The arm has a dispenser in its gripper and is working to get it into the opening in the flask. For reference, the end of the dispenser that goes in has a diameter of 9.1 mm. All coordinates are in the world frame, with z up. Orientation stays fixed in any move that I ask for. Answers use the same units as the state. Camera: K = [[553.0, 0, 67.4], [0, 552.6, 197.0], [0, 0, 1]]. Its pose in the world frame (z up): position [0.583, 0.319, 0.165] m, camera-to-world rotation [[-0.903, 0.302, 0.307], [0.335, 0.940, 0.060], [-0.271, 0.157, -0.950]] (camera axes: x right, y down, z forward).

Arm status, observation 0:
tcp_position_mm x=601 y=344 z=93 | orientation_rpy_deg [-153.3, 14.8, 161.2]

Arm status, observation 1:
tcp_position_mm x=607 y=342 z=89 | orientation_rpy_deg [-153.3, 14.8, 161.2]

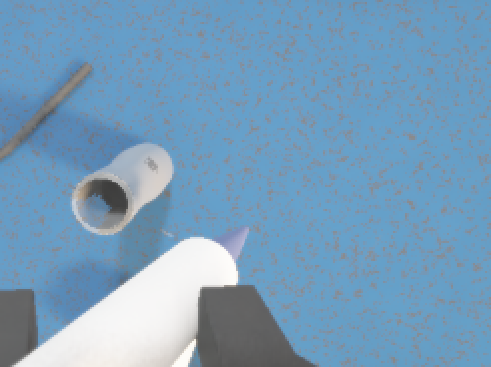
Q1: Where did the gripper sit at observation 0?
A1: x=601 y=344 z=93

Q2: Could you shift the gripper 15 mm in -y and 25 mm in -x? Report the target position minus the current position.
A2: x=-25 y=-15 z=0

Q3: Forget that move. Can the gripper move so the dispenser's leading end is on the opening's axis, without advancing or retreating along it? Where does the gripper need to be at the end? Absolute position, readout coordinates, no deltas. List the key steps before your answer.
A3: Now at x=607 y=342 z=89
Move by x=30 y=-16 z=0
x: 607 + 30 = 637
y: 342 - 16 = 326
z: 89 + 0 = 89
So: x=637 y=326 z=89
